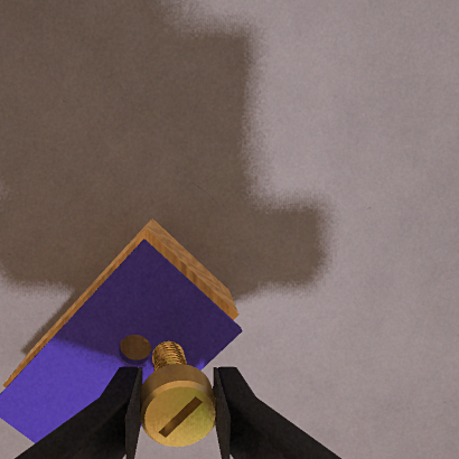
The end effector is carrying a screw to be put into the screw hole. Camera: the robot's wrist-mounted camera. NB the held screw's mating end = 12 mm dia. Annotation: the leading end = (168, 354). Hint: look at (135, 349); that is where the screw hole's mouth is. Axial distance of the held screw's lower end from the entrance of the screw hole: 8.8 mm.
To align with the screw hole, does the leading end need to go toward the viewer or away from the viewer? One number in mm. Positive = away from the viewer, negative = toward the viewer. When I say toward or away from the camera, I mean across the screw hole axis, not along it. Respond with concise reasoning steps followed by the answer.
Leading end at (168, 354), screw hole at (135, 349)
Gap along the axis ≈ 8.8 mm
Pushed straight in, it lands at (168, 345)
Its miss has a component of 9.5 px toward the viewer
Scale that way ≈ 2.35 px/mm
Offset = 9.5 / 2.35 = 4.0 mm
Answer: +4.0

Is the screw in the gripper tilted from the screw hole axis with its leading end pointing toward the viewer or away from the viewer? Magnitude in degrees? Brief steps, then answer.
Leading end at (168, 354)
30 mm back along its center line: (177, 402)
If it were straight, that would be at (165, 397)
The difference has a component of 3.4 px away from the viewer
At about 2.94 px/mm, that's 3.4 / 2.94 = 1.2 mm
Its back end leans asin(1.2 / 30) = 2° that way, so its leading end points toward the viewer
Answer: 2° toward

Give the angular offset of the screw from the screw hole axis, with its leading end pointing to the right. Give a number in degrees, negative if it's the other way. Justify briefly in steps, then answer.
Leading end at (168, 354)
30 mm back along its center line: (177, 402)
If it were straight, that would be at (165, 397)
The difference has a component of 12.3 px to the right
At about 3.31 px/mm, that's 12.3 / 3.31 = 3.7 mm
Its back end leans asin(3.7 / 30) = 7° that way, so its leading end points to the left
Answer: -7

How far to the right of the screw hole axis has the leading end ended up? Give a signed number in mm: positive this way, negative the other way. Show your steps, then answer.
Leading end at (168, 354), screw hole at (135, 349)
Gap along the axis ≈ 8.8 mm
Pushed straight in, it lands at (168, 345)
Its miss has a component of 32.4 px to the right
Scale that way ≈ 2.56 px/mm
Offset = 32.4 / 2.56 = 12.7 mm
Answer: +12.7
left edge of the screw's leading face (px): (152, 353)
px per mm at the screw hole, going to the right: 2.6
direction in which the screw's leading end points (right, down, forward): [-0.12, -0.34, 0.93]
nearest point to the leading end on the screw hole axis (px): (132, 359)
